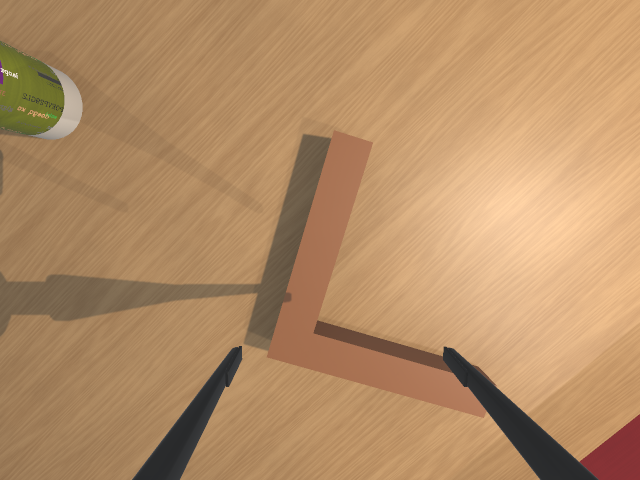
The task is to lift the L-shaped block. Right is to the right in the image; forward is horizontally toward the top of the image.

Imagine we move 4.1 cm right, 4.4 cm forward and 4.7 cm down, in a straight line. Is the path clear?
Yes.

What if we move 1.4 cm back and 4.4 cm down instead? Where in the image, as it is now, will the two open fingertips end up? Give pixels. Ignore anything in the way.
(262, 337) and (409, 337)

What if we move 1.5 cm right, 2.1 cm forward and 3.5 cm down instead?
(287, 277) and (445, 278)
